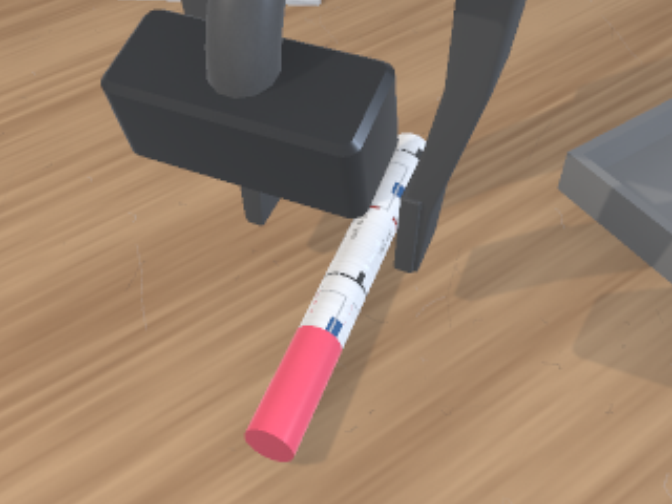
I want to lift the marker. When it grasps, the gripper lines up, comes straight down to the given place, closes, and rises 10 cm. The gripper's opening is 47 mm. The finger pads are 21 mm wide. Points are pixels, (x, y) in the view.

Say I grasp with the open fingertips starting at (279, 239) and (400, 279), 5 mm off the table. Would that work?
Yes
